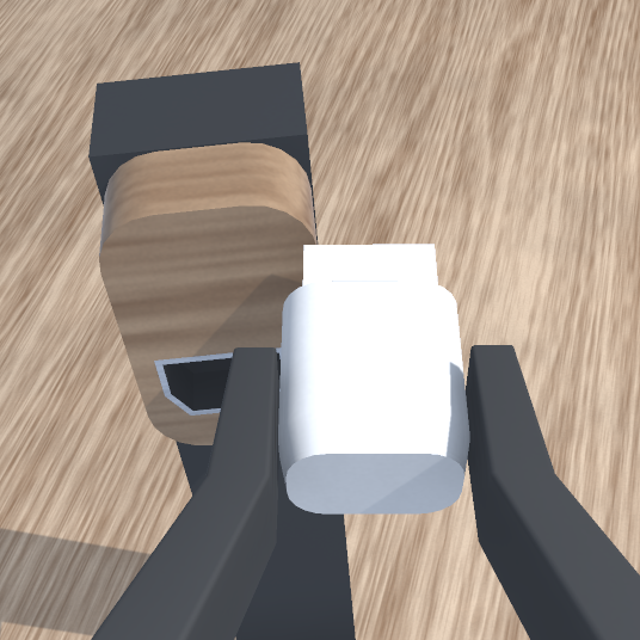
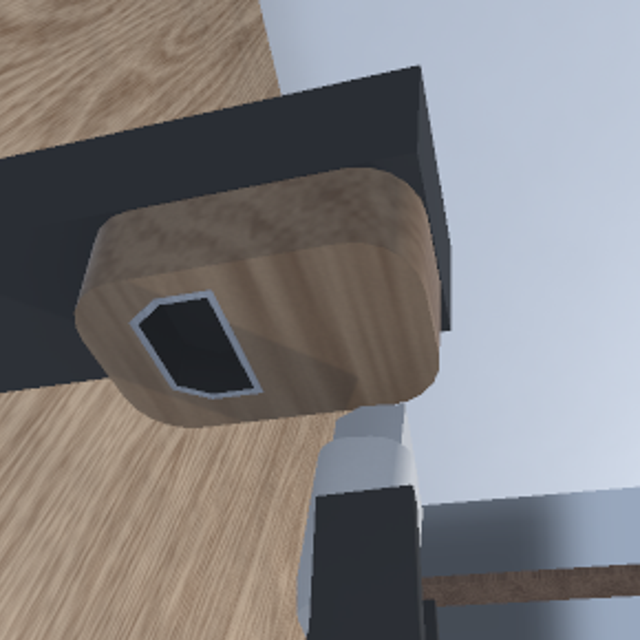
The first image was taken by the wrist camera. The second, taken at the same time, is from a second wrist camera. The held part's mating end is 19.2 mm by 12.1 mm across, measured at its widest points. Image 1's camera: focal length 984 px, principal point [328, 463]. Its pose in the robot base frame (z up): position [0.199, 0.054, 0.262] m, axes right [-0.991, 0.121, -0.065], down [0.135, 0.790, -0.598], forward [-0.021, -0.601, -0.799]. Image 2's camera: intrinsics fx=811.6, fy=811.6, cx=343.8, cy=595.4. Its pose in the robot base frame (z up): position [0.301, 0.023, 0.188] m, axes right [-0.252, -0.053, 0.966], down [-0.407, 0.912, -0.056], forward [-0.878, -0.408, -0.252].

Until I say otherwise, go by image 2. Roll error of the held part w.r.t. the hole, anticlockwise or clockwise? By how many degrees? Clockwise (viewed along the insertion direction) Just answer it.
3° clockwise
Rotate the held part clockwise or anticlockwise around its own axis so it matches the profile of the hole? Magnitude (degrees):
3° anticlockwise
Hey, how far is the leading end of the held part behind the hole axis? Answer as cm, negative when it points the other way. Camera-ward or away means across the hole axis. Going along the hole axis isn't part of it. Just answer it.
1.43
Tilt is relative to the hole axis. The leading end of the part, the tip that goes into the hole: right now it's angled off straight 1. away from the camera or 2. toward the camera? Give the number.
1
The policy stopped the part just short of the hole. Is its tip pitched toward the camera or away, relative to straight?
Its tip is pitched away from the camera.
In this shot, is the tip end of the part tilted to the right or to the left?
It's tilted to the right.
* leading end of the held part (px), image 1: [367, 273]
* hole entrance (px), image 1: [226, 383]
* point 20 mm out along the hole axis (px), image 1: [228, 476]
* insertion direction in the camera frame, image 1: [-0.08, -0.80, 0.60]
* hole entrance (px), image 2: [195, 351]
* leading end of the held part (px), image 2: [377, 444]
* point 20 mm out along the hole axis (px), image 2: [174, 456]
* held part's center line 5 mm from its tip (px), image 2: [375, 466]
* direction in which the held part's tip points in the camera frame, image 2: [0.12, -0.86, 0.50]
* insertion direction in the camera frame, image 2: [0.06, -0.89, 0.44]
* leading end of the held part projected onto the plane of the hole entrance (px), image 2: [378, 434]
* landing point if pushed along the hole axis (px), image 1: [366, 264]
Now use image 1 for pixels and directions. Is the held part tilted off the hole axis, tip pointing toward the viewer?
yes
